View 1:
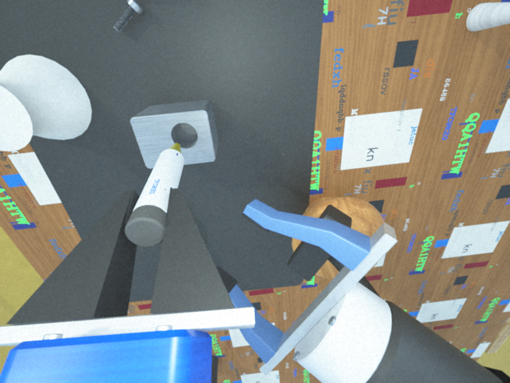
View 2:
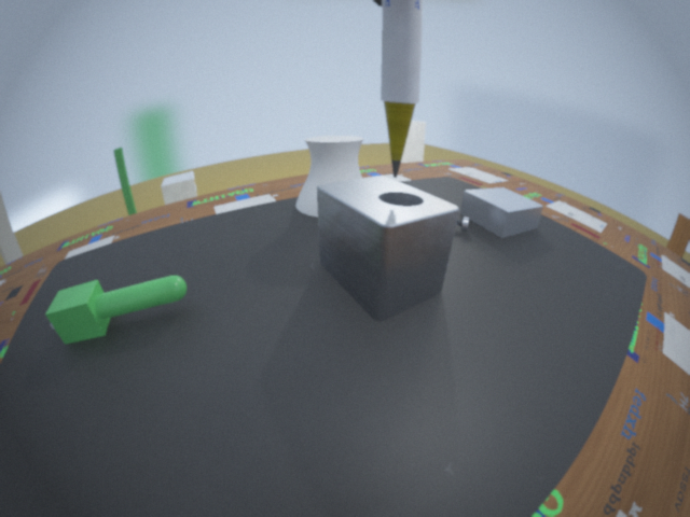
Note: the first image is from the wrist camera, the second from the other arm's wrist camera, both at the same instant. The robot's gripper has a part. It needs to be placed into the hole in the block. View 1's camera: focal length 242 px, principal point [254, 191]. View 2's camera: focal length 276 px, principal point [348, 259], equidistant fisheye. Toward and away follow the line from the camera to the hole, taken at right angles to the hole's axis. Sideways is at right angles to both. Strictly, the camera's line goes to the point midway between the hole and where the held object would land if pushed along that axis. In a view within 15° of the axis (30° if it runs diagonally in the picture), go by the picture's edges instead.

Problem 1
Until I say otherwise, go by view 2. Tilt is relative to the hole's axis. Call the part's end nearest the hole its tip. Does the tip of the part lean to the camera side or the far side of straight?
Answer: It leans to the far side, by 4°.
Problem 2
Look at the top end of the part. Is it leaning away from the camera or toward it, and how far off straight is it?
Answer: Toward the camera, 4 degrees
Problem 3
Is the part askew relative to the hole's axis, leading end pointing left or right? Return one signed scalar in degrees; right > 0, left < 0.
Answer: -1
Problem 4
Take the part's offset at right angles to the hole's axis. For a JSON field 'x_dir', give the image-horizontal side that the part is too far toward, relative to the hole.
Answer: left
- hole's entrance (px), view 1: [184, 135]
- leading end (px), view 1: [178, 141]
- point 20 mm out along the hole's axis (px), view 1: [179, 143]
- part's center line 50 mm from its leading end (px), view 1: [168, 170]
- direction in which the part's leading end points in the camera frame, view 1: [-0.14, -0.53, 0.84]
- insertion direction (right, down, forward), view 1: [-0.08, -0.50, 0.86]
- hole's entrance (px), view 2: [401, 198]
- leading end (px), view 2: [395, 177]
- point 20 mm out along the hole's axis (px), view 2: [404, 156]
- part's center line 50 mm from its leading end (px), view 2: [401, 69]
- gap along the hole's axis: 9.6 mm
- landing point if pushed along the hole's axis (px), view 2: [393, 196]
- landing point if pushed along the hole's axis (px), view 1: [180, 138]
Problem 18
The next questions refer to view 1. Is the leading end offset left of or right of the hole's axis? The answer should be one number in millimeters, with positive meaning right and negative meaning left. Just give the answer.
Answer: -1.6
